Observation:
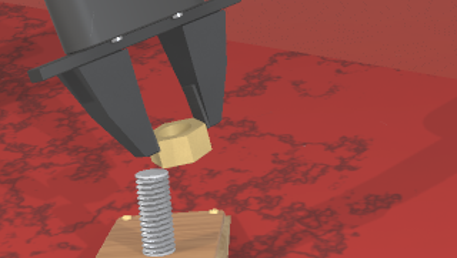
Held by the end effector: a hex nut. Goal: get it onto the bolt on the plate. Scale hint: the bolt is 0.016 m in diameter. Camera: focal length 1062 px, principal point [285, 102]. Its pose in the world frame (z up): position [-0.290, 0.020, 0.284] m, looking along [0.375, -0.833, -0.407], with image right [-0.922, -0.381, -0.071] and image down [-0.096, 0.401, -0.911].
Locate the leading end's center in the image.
[182, 155]
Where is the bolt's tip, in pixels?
[151, 172]
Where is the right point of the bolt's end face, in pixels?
[167, 171]
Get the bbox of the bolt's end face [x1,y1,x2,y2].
[136, 168, 167, 176]
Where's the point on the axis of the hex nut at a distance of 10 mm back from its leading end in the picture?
[176, 136]
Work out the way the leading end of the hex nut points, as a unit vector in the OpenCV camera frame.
[0.22, 0.93, 0.30]
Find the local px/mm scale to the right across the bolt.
2.2
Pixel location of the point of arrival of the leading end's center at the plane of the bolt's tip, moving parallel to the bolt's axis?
[182, 164]
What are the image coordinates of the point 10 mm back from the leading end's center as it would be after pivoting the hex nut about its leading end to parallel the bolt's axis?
[180, 135]
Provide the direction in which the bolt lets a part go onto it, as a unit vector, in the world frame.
[-0.09, 0.22, -0.97]
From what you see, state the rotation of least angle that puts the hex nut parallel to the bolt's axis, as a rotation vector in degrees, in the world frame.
[10, -5, -2]
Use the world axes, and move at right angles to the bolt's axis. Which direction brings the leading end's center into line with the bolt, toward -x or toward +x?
+x
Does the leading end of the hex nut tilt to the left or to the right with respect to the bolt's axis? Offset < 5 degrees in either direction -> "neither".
right
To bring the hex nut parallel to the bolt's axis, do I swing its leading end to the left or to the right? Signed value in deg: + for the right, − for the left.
-10
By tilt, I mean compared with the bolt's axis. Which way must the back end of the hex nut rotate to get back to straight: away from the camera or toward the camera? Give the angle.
Away from the camera, 6°
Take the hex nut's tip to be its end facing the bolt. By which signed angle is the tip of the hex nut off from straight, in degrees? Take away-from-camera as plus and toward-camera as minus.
+6°
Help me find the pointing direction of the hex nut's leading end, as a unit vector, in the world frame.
[-0.18, 0.04, -0.98]
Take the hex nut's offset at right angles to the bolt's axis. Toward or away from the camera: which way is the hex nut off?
Away from the camera
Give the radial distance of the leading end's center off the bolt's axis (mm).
18.1
